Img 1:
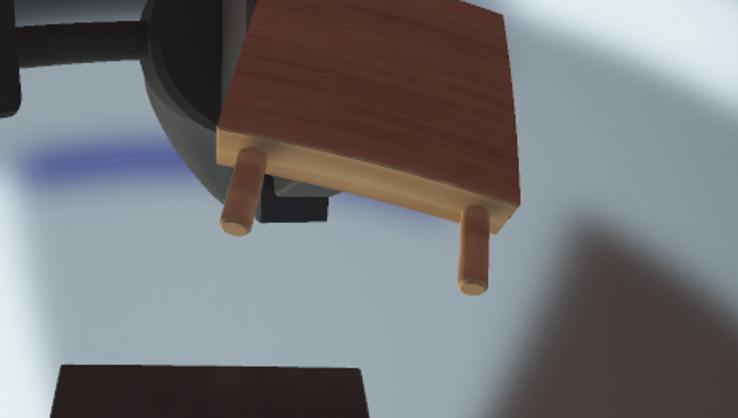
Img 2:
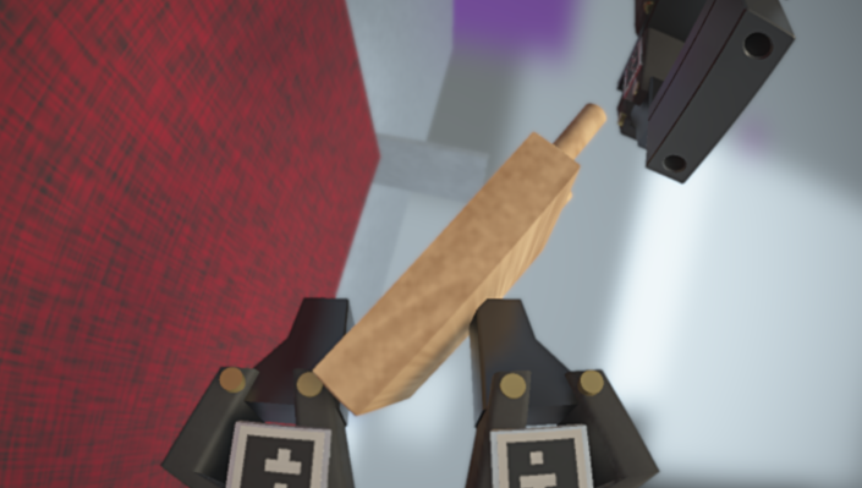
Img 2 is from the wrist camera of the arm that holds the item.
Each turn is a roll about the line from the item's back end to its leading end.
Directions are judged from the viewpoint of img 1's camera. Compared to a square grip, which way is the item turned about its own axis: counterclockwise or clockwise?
clockwise

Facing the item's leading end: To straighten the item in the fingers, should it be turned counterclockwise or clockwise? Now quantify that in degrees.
counterclockwise, 11.9°

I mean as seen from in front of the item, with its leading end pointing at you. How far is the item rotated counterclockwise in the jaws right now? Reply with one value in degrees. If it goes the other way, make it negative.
-11.9
